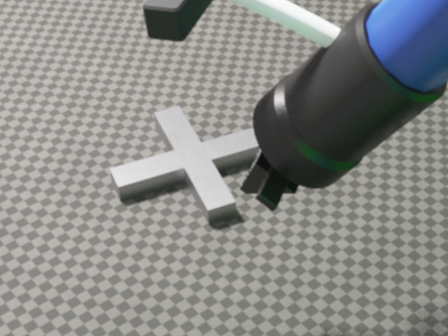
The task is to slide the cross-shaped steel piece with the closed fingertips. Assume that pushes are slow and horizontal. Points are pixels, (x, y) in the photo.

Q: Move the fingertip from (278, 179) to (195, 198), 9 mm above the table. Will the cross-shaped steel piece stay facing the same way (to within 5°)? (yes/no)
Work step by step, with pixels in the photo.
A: In the photo, it goes mostly left.
The center of mass is at (193, 162).
The push's line passes below the center of mass.
Pushing left, below the center of mass, turns it clockwise.
Answer: no
